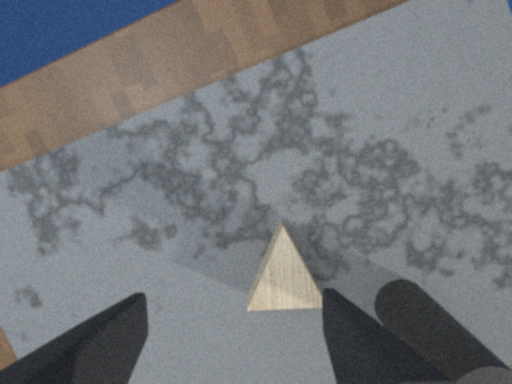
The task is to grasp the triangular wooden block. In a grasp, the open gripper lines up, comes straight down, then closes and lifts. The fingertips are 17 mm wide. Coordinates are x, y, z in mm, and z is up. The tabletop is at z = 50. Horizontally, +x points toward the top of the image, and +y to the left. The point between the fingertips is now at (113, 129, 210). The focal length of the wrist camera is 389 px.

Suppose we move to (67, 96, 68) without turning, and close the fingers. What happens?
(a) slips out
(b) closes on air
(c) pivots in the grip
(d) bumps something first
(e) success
e

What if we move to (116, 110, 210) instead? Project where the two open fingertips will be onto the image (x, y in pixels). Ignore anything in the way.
(199, 307) and (375, 303)

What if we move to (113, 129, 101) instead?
(195, 238) and (294, 236)

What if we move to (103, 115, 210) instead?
(187, 341) and (360, 338)

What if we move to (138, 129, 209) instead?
(145, 248) and (323, 243)

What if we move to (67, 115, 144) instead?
(210, 341) and (326, 339)

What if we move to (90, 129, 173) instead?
(171, 326) and (308, 323)

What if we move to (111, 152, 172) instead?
(120, 282) and (257, 279)

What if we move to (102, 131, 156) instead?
(174, 288) and (300, 285)
